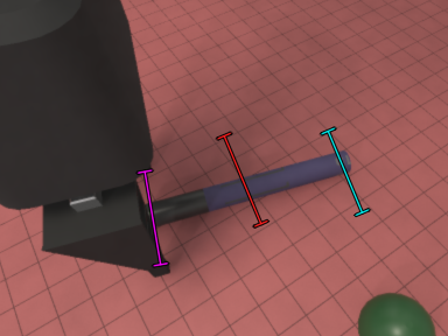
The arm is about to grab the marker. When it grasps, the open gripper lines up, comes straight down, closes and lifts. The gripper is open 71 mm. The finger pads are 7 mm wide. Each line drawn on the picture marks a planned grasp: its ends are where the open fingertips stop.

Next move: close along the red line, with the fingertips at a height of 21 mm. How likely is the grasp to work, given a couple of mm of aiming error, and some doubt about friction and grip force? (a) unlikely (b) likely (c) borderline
a
